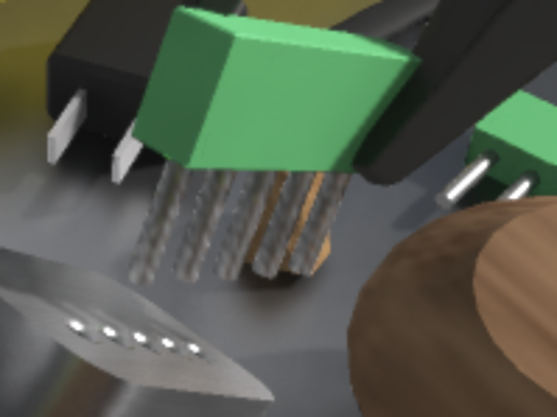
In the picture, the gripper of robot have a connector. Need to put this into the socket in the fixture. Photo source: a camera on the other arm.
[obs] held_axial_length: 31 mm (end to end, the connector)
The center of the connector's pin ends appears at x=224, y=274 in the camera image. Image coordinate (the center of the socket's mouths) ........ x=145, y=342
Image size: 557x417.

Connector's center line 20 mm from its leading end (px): x=281, y=126
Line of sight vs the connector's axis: 72°
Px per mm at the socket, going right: 8.2
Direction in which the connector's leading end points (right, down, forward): [-0.28, 0.90, 0.32]
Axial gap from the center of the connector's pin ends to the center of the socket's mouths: 12 mm
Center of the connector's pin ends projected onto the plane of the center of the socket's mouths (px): x=174, y=353
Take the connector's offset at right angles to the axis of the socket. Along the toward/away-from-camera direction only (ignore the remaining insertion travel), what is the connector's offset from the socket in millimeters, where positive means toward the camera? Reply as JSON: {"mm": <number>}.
{"mm": -4}
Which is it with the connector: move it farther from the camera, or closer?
Move it closer to the camera, 4 mm.
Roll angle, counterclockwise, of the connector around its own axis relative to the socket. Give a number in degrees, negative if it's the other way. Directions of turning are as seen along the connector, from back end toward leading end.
-8
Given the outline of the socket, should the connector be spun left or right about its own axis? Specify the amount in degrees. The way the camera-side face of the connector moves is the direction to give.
8° right
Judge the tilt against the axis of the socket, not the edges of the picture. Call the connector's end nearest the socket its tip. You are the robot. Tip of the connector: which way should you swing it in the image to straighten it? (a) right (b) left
b
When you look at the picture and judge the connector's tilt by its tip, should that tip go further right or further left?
The tip should go further left.
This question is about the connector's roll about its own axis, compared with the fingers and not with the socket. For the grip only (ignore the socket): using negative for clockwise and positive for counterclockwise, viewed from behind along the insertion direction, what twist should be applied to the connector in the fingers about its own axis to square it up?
-29°
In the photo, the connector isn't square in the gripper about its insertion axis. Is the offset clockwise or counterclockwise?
Counterclockwise
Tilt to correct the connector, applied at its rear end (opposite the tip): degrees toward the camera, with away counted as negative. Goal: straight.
-12°
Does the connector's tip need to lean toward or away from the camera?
It needs to lean toward the camera.
